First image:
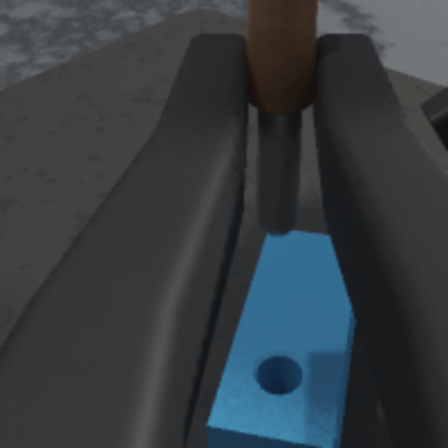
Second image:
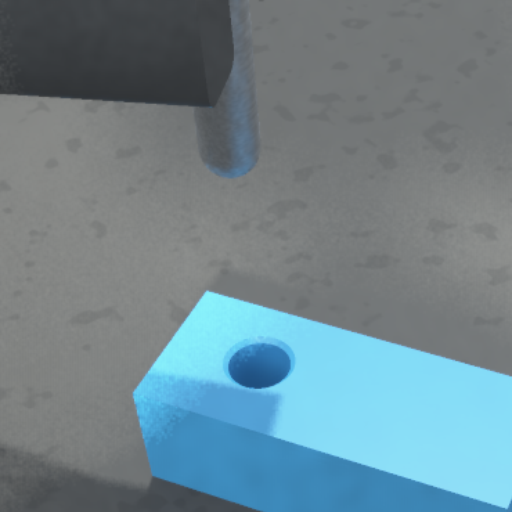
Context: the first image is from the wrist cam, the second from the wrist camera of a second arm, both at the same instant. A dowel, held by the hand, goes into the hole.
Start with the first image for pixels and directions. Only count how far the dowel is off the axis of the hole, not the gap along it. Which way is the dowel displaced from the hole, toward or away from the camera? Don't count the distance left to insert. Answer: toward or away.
toward

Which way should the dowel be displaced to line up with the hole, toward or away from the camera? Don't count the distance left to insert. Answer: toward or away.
away
